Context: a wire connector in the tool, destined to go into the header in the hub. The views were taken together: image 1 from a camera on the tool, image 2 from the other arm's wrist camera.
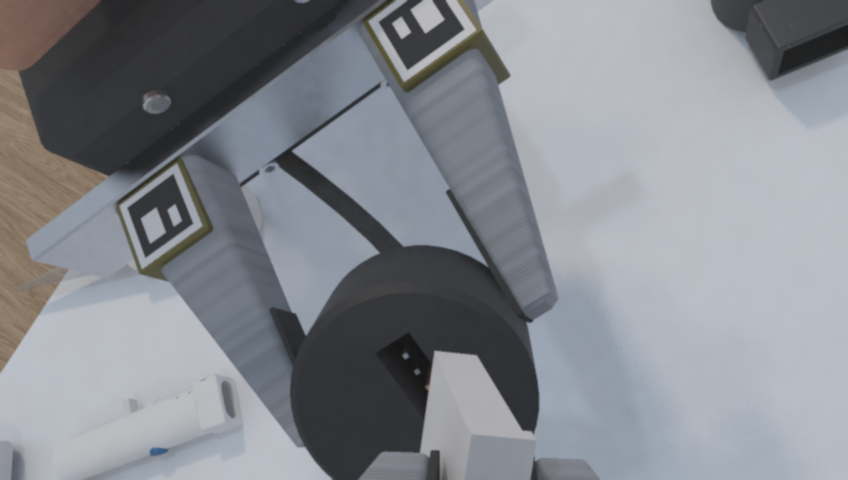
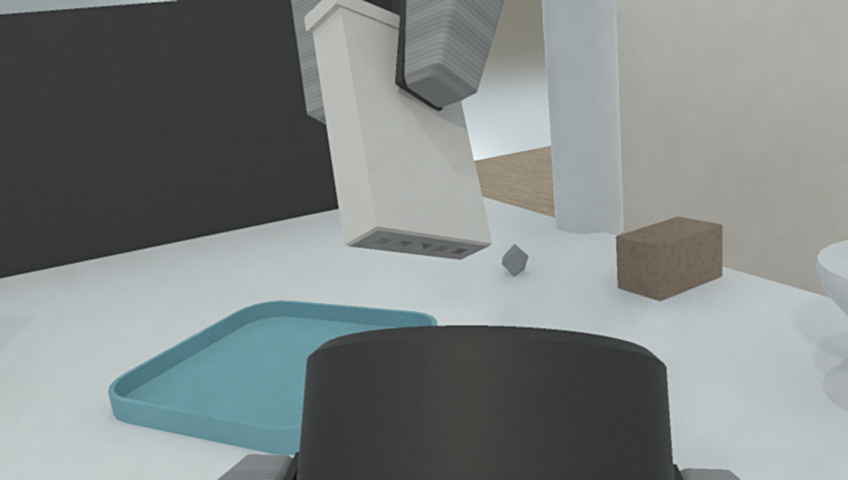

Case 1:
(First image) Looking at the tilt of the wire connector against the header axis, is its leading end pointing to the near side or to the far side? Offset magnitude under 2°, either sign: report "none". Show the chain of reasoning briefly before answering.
Leading end at x=445, y=419
10 mm back along its center line: x=456, y=451
If it were straight, that would be at x=442, y=460
The difference has a component of 10.2 px to the near side
At about 7.65 px/mm, that's 10.2 / 7.65 = 1.3 mm
Its back end leans asin(1.3 / 10) = 7° that way, so its leading end points to the far side
Answer: far side

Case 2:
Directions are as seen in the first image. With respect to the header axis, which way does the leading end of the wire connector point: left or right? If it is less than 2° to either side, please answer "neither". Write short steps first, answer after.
Leading end at x=445, y=419
10 mm back along its center line: x=456, y=451
If it were straight, that would be at x=442, y=460
The difference has a component of 13.6 px right
At about 8.56 px/mm, that's 13.6 / 8.56 = 1.6 mm
Its back end leans asin(1.6 / 10) = 9° that way, so its leading end points left
Answer: left

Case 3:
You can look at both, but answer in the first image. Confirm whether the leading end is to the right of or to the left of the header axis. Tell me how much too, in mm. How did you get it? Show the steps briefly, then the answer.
Leading end at x=445, y=419, header at x=428, y=391
Gap along the axis ≈ 12.4 mm
Pushed straight in, it lands at x=449, y=378
Its miss has a component of 19.5 px right
Scale that way ≈ 6.82 px/mm
Offset = 19.5 / 6.82 = 2.9 mm
Answer: right, 2.9 mm

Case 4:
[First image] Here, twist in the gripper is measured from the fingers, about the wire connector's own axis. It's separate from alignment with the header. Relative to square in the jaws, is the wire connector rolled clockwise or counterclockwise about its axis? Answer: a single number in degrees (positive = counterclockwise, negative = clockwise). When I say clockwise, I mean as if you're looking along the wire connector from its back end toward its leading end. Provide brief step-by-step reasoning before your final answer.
Across its leading end, its midline runs from x=424, y=417 to x=466, y=421
Square in the fingers, that would run from x=424, y=420 to x=466, y=418
So it's rolled about 8° clockwise
Answer: -8

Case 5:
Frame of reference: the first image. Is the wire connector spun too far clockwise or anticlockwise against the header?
clockwise

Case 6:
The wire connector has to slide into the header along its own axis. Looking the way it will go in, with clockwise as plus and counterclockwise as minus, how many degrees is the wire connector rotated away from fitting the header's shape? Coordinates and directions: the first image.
+43°

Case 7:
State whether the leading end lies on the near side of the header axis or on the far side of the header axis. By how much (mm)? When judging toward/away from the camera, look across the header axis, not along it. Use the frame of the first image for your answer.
near side, 2.5 mm

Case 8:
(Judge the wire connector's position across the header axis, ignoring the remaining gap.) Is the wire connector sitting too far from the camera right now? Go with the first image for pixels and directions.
No
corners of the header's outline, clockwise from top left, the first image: x=375, y=353, x=408, y=332, x=480, y=429, x=446, y=449
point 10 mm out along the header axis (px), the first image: x=423, y=425
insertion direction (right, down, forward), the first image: [0.07, -0.25, 0.97]
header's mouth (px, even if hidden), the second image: x=454, y=356
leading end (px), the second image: x=422, y=246
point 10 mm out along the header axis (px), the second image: x=456, y=266
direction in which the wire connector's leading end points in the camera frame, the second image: [0.17, 0.93, -0.32]
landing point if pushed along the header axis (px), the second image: x=419, y=355
